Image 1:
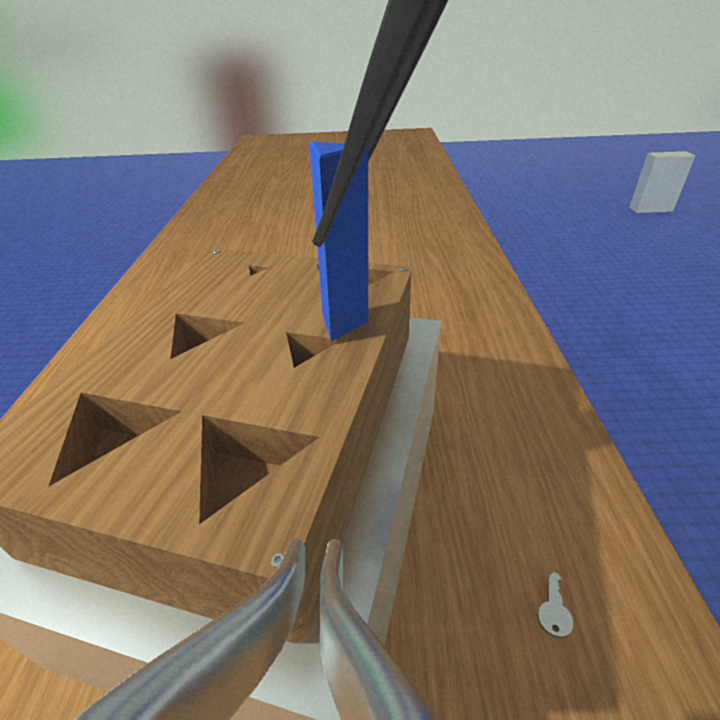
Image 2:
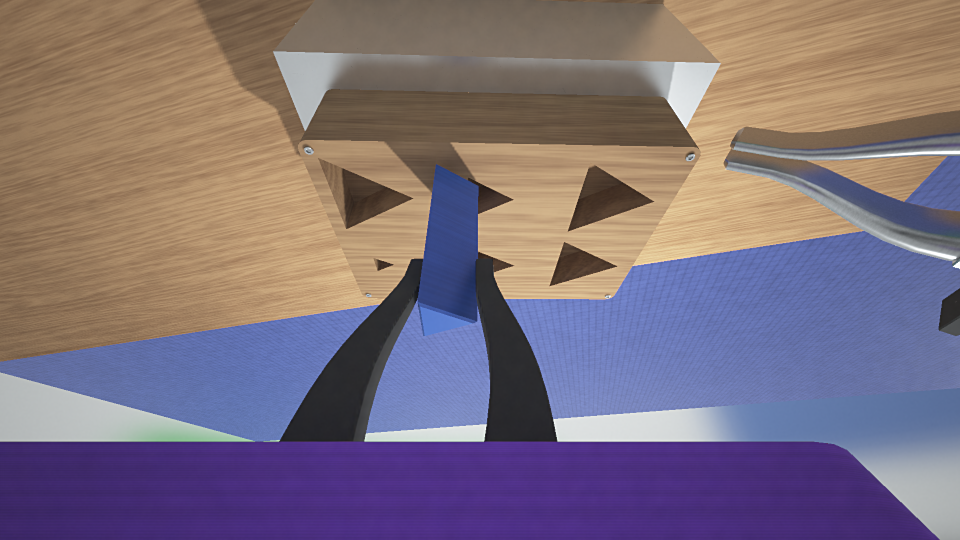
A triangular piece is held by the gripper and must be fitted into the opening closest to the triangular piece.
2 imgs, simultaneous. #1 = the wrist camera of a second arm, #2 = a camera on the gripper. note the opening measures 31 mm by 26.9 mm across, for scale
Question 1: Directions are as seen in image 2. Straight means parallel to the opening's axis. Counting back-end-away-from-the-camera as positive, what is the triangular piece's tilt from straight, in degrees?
-2 degrees
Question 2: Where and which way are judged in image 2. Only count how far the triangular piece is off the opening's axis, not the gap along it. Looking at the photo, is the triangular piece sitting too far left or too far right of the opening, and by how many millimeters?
Too far left, 18.3 mm
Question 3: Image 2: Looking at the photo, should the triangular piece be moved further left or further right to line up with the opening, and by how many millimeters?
Further right, 18.3 mm
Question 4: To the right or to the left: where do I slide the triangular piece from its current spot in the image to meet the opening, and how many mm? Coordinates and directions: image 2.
To the right, 18.3 mm
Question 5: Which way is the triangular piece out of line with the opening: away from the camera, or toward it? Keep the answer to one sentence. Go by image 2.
It is out of line toward the camera.
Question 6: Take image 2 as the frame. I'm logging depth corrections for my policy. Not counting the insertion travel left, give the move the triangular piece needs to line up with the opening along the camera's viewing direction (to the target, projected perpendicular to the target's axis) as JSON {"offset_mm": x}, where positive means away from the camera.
{"offset_mm": 11.7}
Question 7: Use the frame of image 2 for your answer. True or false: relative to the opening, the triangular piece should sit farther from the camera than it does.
True
